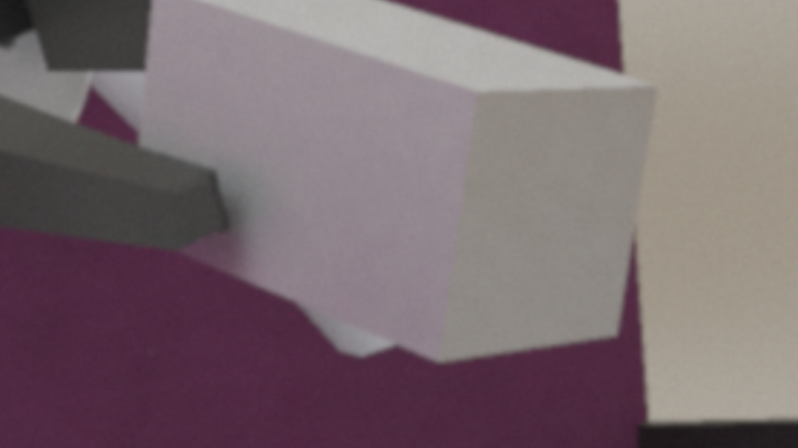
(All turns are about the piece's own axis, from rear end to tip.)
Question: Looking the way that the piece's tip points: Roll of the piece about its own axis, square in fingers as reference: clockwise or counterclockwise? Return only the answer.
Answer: Counterclockwise
